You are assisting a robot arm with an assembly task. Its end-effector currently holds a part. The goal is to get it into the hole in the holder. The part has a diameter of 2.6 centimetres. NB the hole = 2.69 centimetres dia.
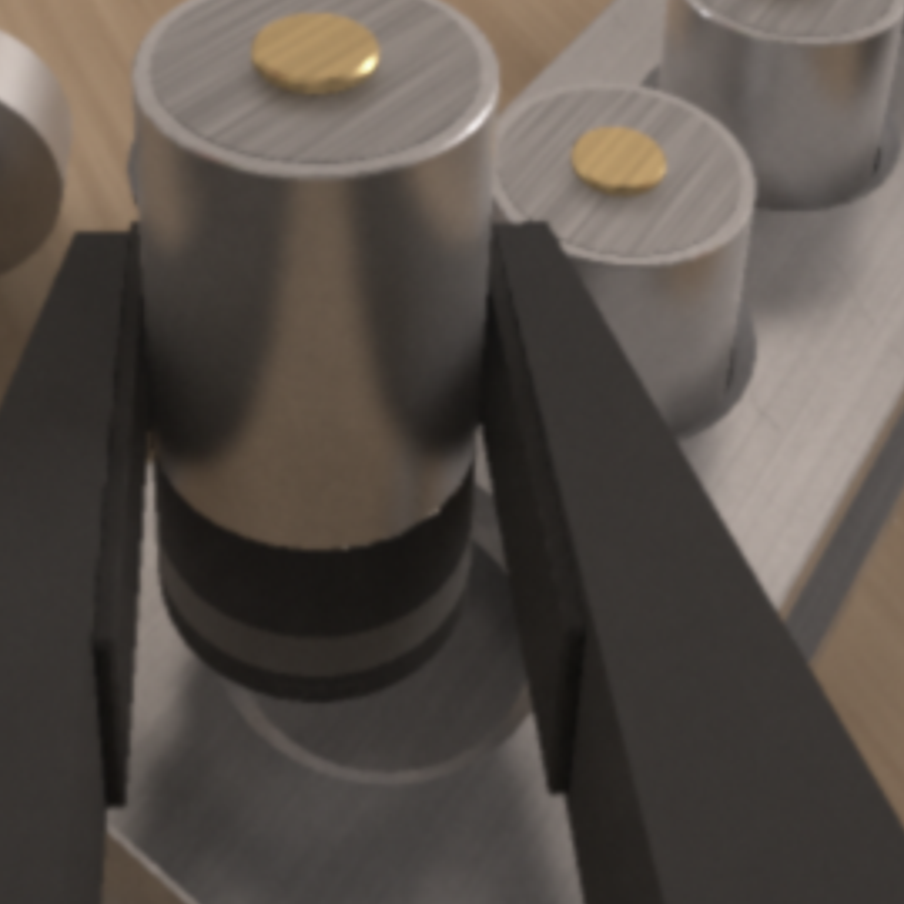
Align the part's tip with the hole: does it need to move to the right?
Yes

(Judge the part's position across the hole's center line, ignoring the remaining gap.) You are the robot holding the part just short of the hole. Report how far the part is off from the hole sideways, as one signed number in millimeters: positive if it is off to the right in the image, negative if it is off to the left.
-5.7 mm

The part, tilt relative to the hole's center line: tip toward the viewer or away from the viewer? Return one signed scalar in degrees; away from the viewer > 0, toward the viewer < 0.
-6

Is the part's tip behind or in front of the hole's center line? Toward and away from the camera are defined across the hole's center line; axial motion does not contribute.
In front

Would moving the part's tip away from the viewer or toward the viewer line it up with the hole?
Away

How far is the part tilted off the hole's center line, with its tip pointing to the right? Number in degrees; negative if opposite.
-2

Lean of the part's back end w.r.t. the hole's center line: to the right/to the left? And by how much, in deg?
2 degrees right
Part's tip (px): (313, 563)
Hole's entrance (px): (381, 604)
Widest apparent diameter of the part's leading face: 309 px
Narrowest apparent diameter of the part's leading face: 261 px
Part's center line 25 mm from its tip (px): (314, 333)
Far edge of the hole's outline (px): (374, 473)
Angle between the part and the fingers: 90 degrees
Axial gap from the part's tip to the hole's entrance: 9.7 mm
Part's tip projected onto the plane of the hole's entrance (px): (316, 633)
